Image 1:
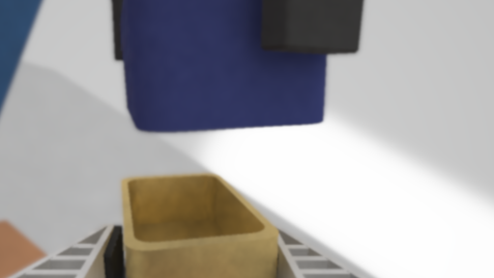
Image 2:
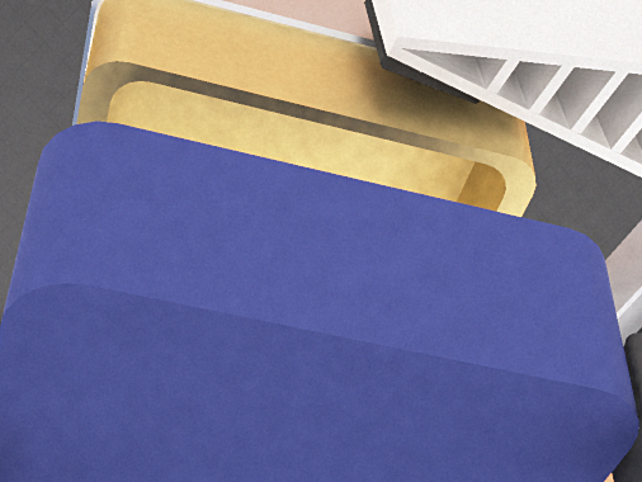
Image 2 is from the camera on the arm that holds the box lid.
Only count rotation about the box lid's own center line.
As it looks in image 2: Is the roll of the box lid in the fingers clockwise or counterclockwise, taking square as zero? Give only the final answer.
clockwise
